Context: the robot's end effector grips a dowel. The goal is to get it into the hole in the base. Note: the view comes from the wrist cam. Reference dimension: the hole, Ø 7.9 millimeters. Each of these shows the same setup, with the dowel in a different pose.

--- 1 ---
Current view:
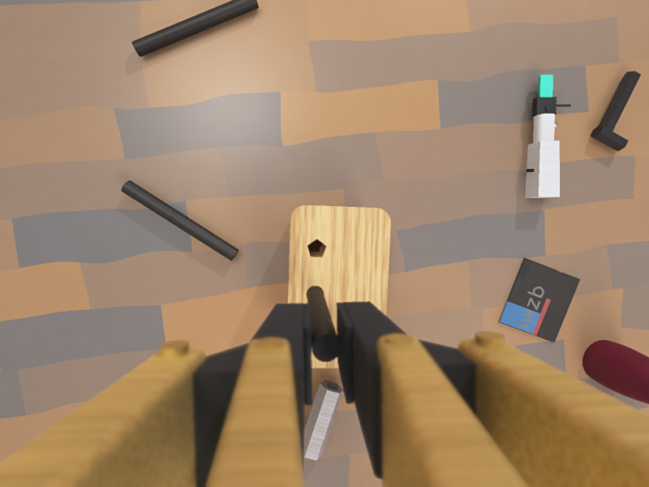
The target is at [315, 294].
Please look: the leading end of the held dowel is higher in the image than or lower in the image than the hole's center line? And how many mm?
higher, 0.1 mm
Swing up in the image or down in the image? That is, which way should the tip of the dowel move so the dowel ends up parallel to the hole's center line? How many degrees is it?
0°
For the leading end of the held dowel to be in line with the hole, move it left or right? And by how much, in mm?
0.0 mm
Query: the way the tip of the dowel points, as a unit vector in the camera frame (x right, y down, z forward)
[-0.07, -0.06, 1.00]
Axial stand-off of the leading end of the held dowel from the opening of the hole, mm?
Can't tell exactly when looking along the axis: probably 0 to 10 mm. A side view would settle it.

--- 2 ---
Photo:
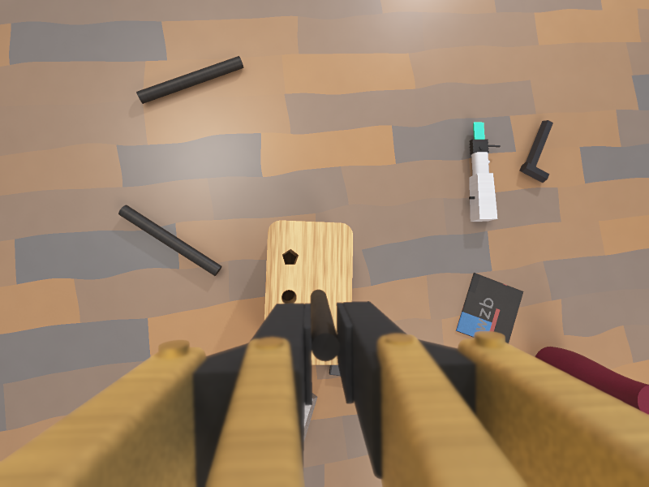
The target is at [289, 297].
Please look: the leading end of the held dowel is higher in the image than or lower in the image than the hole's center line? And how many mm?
higher, 1.8 mm
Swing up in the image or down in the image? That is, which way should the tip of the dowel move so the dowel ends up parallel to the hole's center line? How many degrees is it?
down, 7°
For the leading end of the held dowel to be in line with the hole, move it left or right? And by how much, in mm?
left, 12.7 mm
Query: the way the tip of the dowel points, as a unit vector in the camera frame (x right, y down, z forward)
[-0.04, -0.04, 1.00]
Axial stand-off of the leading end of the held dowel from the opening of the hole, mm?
Can't tell exactly when looking along the axis: probably 17 to 36 mm. A side view would settle it.

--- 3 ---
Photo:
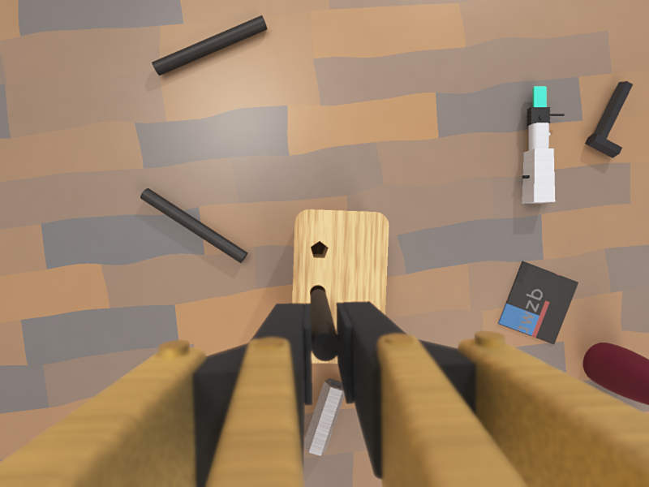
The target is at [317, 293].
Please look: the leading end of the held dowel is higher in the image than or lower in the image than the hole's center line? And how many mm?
0.0 mm
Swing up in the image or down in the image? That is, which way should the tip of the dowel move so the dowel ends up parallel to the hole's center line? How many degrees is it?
0°
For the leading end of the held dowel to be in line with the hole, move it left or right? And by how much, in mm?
0.0 mm
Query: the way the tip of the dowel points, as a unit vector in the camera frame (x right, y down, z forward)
[-0.04, -0.04, 1.00]
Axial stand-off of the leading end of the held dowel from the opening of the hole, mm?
Can't tell exactly when looking along the axis: probably 2 to 21 mm. A side view would settle it.
